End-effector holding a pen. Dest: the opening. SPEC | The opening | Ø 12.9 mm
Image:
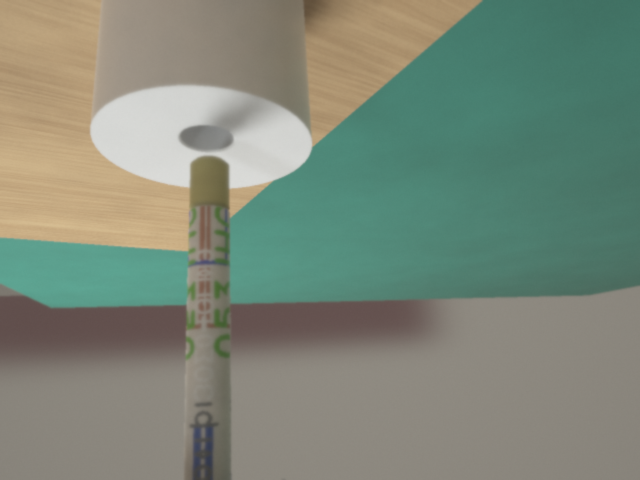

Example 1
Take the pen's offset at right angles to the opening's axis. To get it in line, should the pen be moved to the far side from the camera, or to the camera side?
To the far side from the camera, 2 mm.
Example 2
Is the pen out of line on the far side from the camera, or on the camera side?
On the camera side, 2 mm.
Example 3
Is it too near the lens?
Yes
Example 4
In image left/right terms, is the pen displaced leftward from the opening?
No
